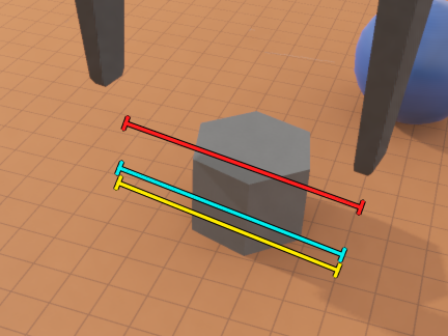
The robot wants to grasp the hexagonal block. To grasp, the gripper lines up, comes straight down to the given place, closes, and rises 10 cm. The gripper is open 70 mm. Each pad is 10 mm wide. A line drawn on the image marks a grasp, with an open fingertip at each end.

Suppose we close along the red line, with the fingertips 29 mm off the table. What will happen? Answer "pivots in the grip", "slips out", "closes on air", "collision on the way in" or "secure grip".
closes on air
